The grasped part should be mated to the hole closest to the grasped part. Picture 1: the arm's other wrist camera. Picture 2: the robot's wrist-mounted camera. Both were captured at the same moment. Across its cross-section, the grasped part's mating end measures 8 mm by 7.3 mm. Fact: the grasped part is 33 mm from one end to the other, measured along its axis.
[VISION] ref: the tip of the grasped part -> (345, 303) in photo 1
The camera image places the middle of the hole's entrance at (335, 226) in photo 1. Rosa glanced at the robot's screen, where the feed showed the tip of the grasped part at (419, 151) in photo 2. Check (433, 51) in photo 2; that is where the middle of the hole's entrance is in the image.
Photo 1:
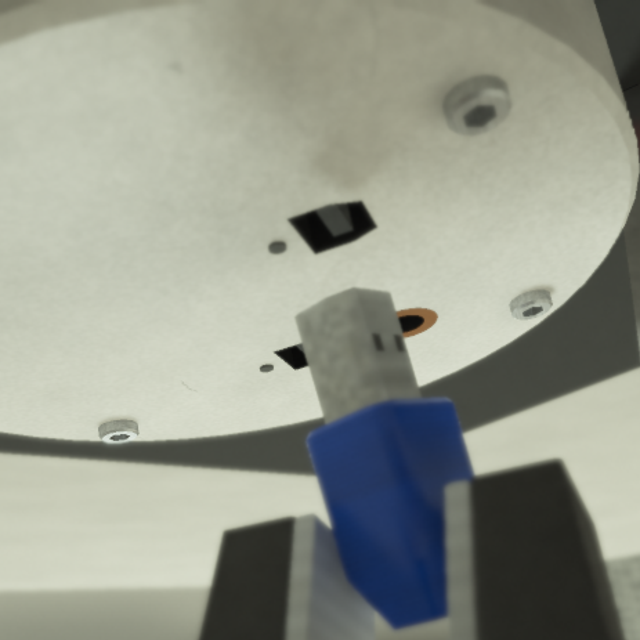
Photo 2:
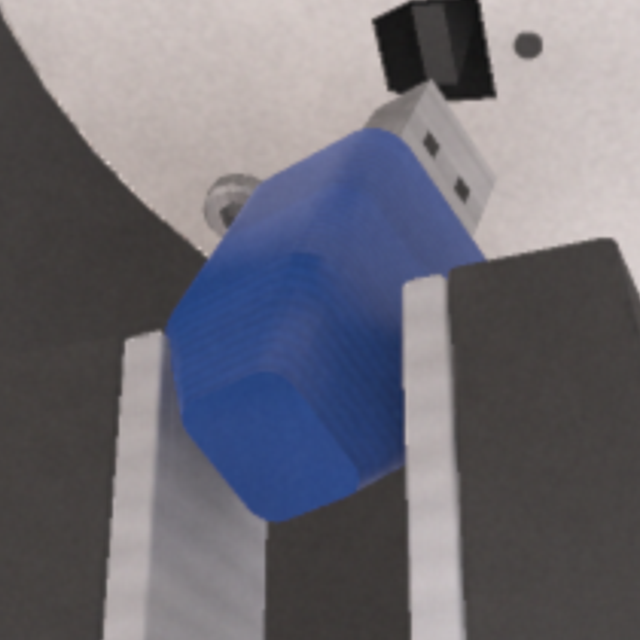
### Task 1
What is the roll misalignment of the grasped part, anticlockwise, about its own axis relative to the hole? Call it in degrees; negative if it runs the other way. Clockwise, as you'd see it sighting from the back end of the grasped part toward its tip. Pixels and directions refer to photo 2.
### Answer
+25.2

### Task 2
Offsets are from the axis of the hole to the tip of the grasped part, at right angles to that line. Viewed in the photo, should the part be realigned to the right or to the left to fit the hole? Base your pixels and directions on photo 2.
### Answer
Left

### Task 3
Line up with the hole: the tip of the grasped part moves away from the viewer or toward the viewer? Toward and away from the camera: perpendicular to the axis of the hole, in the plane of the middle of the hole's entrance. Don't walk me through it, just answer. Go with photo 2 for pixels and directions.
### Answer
toward

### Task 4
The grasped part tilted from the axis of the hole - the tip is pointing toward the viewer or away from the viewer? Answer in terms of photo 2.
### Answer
away

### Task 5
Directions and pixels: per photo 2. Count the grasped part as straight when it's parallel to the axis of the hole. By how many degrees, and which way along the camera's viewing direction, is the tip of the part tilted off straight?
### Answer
7.2° away from the camera

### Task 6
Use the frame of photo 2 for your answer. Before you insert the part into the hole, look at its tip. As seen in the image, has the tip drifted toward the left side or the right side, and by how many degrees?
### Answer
The right side, 5.5 degrees

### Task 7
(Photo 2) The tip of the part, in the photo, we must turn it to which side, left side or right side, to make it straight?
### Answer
left
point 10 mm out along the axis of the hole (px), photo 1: (354, 312)
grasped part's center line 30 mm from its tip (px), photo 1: (430, 589)
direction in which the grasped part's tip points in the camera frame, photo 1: [-0.28, -0.96, 0.07]
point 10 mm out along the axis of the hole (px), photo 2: (409, 132)
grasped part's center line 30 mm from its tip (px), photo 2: (286, 416)
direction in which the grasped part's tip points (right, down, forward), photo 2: [0.27, -0.53, 0.81]
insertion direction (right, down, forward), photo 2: [0.21, -0.65, 0.73]
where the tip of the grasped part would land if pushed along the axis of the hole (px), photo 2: (441, 72)
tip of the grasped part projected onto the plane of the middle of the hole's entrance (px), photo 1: (327, 219)

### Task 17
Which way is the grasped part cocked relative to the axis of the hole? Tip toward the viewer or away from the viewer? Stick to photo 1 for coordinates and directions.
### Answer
toward

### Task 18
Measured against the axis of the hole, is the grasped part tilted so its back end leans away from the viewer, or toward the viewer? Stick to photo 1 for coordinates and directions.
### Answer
away
